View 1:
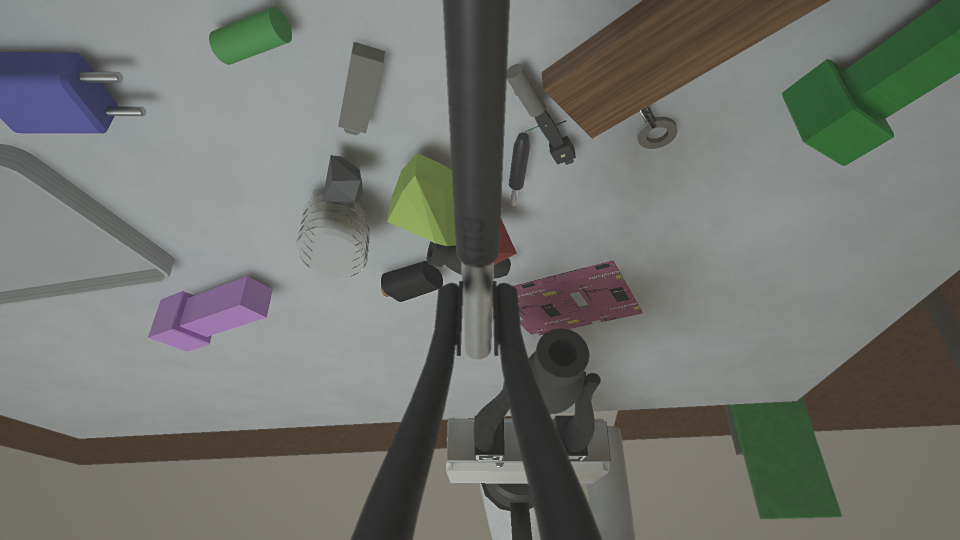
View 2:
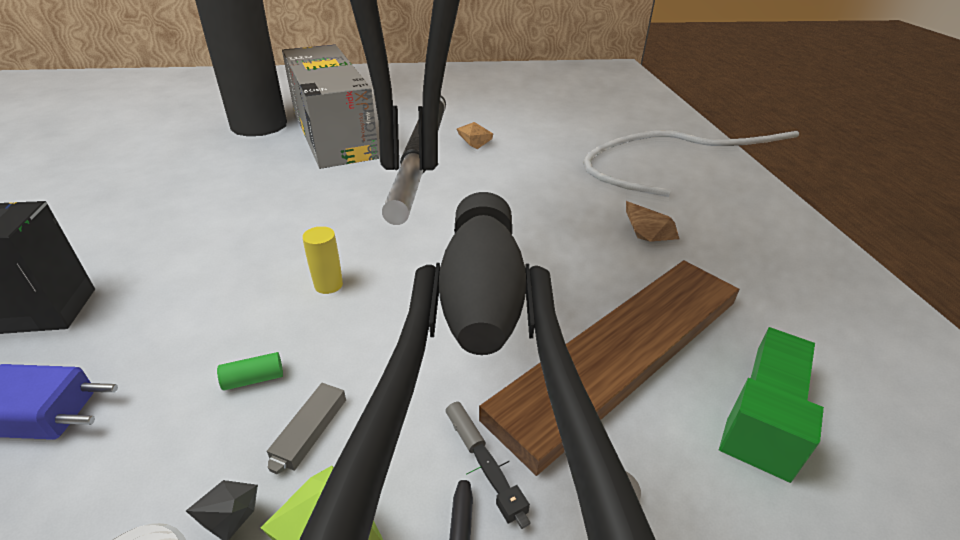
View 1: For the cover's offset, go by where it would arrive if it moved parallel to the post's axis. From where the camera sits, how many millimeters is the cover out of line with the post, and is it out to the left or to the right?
29.3 mm, to the right

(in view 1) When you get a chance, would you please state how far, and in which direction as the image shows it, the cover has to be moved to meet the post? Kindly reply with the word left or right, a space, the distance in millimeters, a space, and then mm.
left 29.3 mm

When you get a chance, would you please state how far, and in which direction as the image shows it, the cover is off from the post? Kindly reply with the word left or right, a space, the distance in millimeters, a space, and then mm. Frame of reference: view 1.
right 29.3 mm

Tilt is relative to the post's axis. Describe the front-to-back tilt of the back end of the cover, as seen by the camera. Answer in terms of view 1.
Leaning away from the camera
